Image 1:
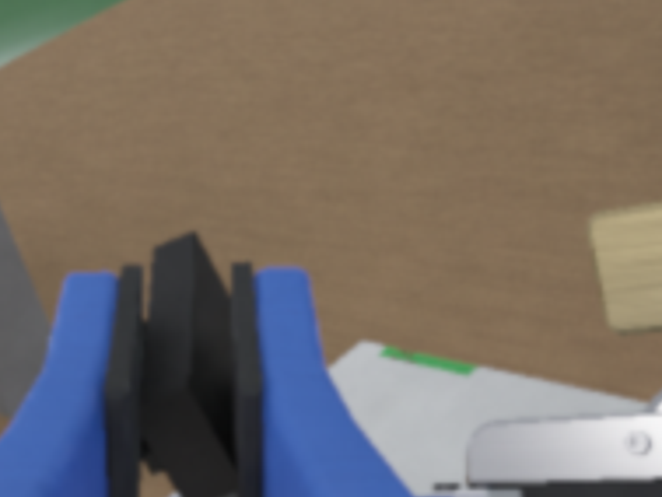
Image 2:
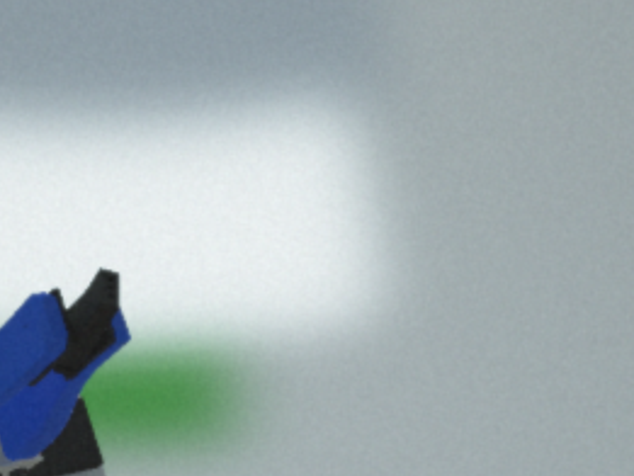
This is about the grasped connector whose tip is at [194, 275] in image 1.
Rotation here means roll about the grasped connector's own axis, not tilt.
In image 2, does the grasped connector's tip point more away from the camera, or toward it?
Toward
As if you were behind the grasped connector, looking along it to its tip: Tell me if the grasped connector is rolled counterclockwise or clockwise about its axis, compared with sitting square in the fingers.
Counterclockwise
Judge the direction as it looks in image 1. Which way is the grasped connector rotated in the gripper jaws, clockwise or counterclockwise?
Counterclockwise
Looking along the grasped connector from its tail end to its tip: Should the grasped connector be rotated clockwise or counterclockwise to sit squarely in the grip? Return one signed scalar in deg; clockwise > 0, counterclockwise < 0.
24
